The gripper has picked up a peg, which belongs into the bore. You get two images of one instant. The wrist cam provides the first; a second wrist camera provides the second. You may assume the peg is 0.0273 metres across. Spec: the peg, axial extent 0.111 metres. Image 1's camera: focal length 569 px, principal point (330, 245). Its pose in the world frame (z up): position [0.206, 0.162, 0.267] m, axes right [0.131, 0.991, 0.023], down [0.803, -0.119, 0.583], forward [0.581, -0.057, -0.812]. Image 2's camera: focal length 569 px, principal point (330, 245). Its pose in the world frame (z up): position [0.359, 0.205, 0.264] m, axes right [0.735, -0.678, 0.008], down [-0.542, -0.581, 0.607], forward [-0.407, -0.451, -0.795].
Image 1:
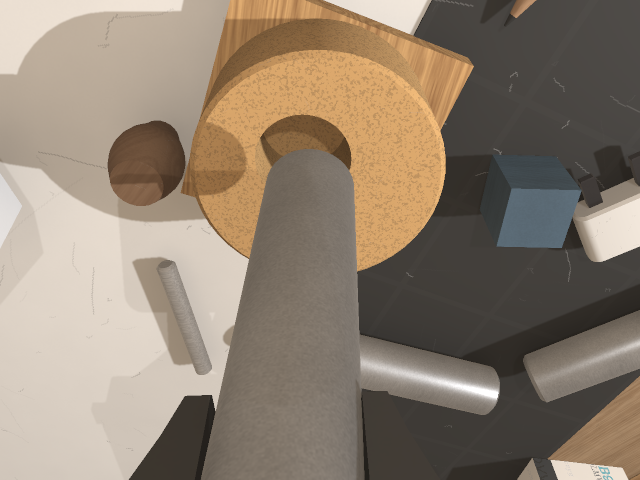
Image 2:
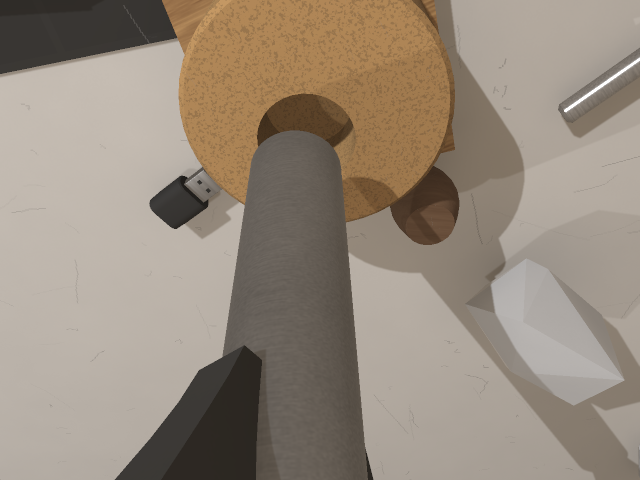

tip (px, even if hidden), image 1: (310, 185)
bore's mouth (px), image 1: (303, 160)
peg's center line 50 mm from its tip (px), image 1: (300, 289)
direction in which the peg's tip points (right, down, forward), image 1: [0.02, -0.58, 0.81]
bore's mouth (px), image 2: (306, 140)
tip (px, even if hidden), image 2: (296, 167)
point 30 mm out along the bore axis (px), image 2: (304, 188)
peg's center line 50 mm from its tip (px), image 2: (292, 279)
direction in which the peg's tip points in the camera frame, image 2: [-0.03, -0.63, 0.77]
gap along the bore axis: 20.2 mm
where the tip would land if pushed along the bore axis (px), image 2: (298, 137)
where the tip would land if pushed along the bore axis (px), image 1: (310, 156)
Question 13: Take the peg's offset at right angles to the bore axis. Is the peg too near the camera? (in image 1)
Yes
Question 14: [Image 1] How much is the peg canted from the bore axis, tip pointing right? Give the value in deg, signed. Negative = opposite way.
2
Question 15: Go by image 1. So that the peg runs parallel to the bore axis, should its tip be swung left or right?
left
